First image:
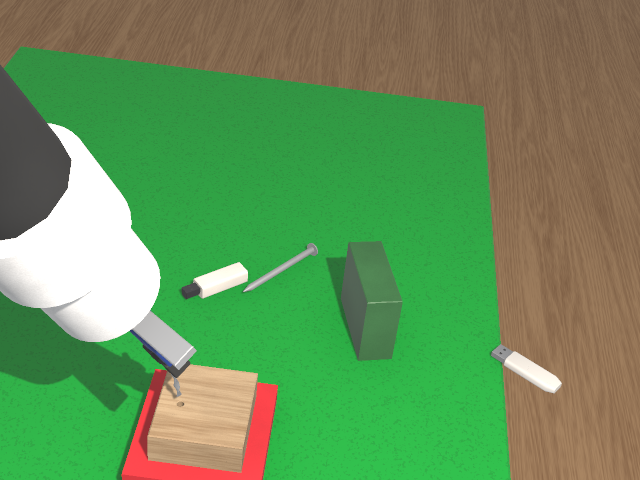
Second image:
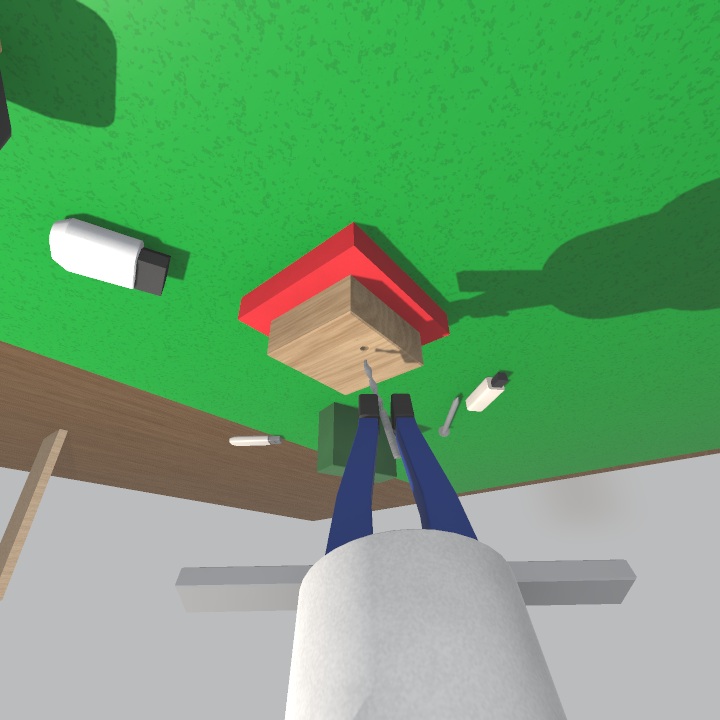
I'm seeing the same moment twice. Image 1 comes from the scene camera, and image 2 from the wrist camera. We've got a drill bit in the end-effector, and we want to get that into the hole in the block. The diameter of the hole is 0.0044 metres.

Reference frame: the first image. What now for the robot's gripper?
Swing the drill bit's tail end 11° to the right and 10° toward the viewer, pivoting on its leading end. Shift the drill bit 0.8 mm to the right and 0.7 mm away from the viewer. Then slide it straight in.
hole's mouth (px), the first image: [180, 403]
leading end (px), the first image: [179, 395]
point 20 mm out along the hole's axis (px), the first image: [180, 381]
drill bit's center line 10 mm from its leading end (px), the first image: [176, 382]
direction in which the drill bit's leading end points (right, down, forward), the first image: [0.12, 0.87, 0.49]
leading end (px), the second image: [365, 361]
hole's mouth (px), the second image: [364, 349]
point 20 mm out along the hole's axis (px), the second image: [365, 382]
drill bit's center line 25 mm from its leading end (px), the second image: [379, 403]
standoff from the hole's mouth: 8.3 mm
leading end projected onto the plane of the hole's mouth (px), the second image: [364, 347]
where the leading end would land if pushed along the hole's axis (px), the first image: [179, 404]
